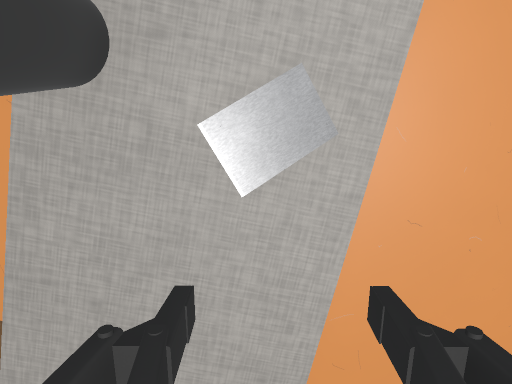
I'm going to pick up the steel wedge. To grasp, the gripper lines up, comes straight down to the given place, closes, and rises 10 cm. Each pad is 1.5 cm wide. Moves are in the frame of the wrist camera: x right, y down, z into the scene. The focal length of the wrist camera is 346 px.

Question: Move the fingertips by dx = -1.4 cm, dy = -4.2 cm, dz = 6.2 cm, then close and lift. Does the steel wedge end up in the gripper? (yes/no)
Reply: no

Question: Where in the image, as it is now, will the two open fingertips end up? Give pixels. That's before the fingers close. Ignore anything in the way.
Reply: [189, 194] and [308, 195]

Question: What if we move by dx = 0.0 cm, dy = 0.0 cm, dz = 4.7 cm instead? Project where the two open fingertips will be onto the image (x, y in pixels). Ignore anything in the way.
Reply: [210, 274] and [339, 275]

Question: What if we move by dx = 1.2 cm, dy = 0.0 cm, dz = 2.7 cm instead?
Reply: [229, 284] and [374, 285]
